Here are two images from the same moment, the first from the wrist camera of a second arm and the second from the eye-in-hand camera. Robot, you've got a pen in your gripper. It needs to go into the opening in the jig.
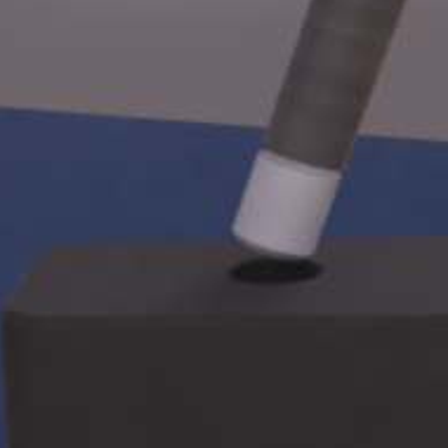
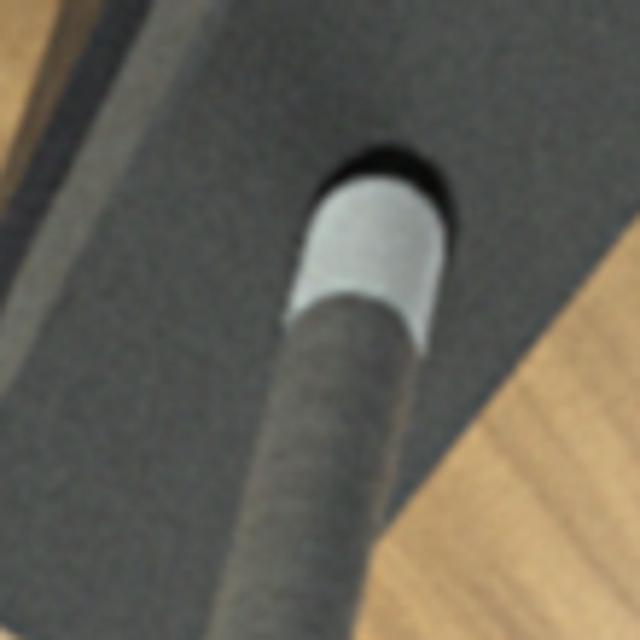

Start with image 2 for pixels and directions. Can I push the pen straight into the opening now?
No. Swing the pen's back end 8 degrees to the right and 17 degrees toward the viewer, pivoting on its leading end. Shift the pen 0.8 mm away from the viewer. Then push it straight in.
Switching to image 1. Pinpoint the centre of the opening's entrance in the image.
(273, 270)
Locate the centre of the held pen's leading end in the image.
(270, 248)
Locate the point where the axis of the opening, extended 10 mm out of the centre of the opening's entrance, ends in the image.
(275, 189)
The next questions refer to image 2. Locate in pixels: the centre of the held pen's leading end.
(377, 238)
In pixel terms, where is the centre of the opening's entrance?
(381, 232)
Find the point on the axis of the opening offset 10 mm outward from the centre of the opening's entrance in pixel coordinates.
(377, 293)
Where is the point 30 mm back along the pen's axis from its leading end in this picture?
(301, 557)
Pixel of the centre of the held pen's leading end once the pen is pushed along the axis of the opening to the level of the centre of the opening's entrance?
(378, 221)
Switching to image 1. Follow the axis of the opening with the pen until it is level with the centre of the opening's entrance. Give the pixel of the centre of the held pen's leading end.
(269, 271)
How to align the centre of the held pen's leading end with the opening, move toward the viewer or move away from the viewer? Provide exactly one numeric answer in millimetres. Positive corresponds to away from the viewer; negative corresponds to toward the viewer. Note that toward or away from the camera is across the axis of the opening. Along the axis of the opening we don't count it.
0.6
